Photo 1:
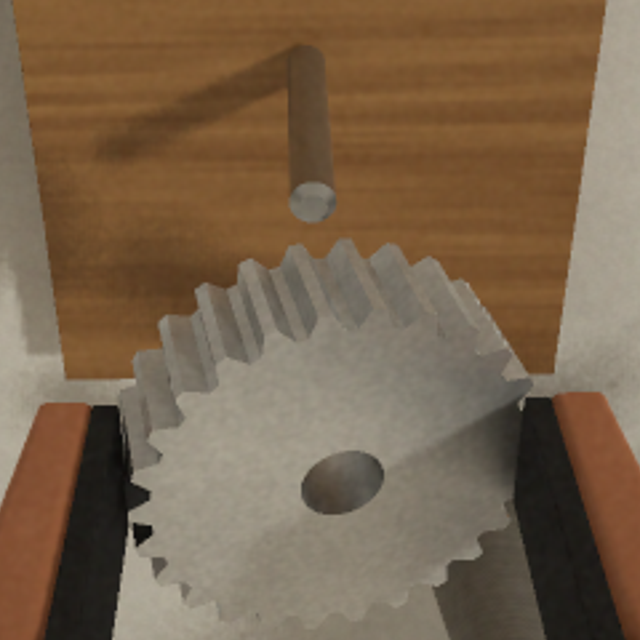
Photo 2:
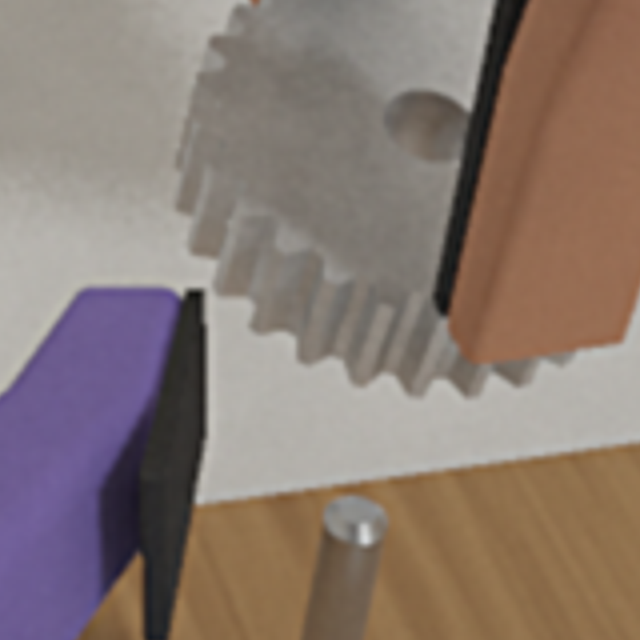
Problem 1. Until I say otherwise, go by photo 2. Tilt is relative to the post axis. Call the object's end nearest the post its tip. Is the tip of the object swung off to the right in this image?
No.
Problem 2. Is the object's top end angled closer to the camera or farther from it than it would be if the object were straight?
It's angled closer to the camera.
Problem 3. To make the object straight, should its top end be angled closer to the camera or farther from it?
It should be angled farther from the camera.
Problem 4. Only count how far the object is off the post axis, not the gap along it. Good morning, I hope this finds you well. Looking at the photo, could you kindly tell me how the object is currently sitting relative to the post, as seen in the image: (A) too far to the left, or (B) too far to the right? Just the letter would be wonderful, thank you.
A
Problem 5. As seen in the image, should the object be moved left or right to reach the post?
Right
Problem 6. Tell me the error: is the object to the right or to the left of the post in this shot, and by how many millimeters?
To the left, 1.4 millimeters
